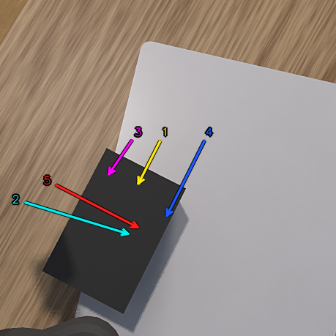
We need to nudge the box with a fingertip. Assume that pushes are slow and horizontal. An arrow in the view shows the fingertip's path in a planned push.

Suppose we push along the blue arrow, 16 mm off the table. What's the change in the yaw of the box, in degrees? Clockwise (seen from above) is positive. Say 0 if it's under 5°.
18
